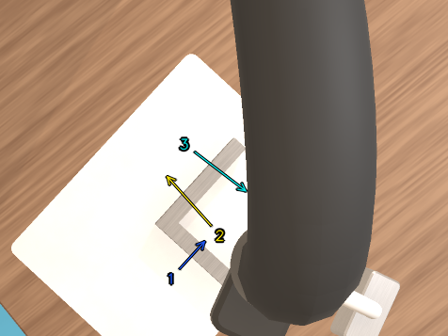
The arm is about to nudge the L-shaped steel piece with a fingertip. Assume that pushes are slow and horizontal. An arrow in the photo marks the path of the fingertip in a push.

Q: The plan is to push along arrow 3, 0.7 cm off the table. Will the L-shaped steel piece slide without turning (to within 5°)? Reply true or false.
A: false

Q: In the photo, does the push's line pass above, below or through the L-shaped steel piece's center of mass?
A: Above it

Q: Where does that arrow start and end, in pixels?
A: From (194, 152) to (245, 190)
